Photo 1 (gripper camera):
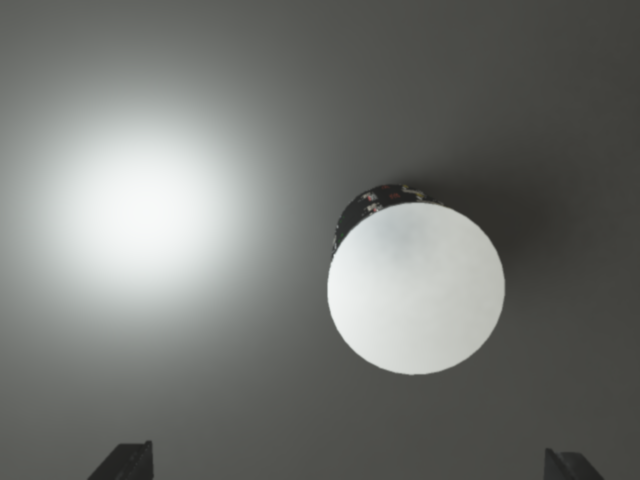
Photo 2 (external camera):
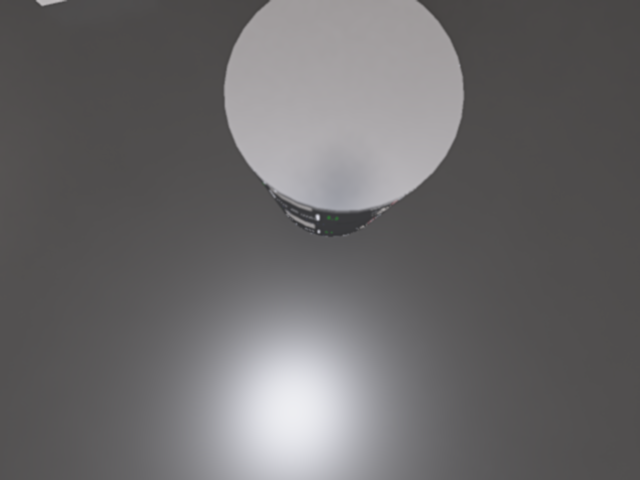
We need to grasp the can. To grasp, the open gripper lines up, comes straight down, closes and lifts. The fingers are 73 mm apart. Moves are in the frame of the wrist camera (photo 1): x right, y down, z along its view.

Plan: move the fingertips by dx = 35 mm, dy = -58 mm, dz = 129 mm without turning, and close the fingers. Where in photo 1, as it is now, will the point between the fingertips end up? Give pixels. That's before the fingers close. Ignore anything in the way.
(417, 200)

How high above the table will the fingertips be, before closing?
99 mm

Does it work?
No

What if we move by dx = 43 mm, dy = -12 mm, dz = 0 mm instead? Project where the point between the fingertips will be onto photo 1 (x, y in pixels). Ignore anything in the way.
(573, 398)

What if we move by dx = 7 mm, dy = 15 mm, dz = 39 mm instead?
(367, 464)

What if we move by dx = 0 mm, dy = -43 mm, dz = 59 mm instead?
(336, 236)

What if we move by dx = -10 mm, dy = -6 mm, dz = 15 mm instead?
(295, 405)

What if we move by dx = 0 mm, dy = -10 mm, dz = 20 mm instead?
(341, 384)

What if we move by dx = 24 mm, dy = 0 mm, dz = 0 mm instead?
(473, 462)
